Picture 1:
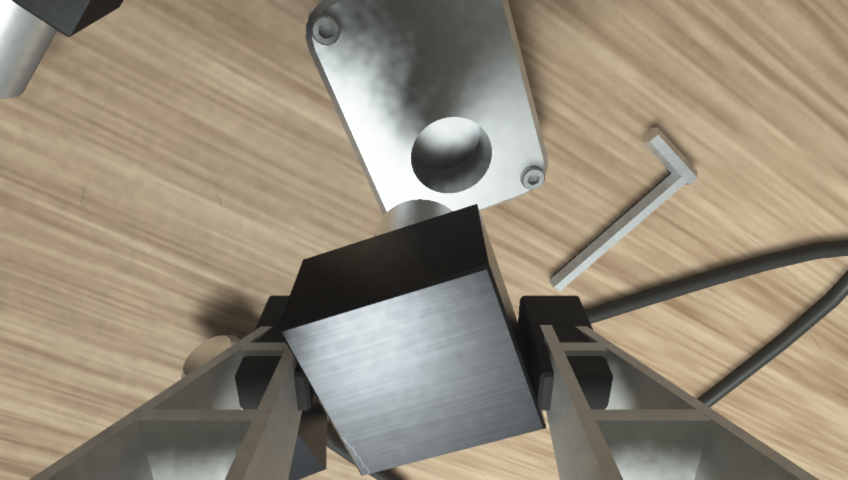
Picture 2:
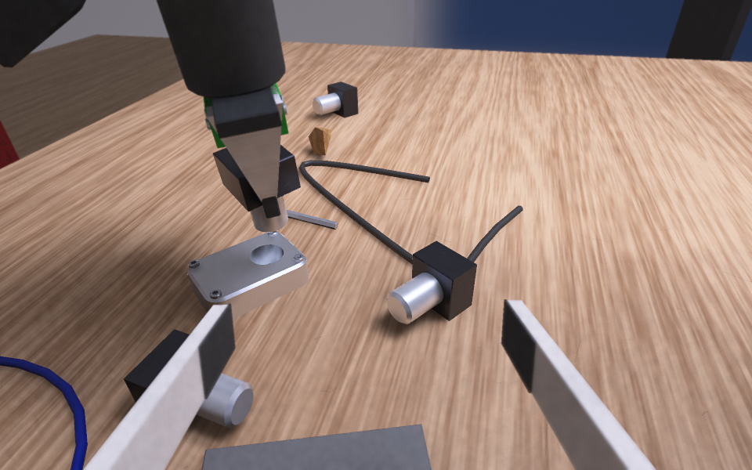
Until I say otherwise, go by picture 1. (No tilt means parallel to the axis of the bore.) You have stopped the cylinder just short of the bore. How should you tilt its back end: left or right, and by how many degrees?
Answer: Right, 6°
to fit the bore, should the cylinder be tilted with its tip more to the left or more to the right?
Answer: left
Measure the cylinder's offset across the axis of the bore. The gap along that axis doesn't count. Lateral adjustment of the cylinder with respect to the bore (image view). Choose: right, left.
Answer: Right
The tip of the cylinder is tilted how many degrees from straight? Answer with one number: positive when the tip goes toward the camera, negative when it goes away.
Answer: -6°
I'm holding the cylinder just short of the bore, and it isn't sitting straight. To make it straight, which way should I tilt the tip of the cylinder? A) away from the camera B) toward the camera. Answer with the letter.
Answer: B
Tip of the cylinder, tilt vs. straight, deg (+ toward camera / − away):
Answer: -6°
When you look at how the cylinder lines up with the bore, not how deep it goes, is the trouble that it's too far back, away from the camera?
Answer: Yes
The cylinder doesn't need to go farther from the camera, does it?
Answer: No, it doesn't.
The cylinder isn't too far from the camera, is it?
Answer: Yes, it is.
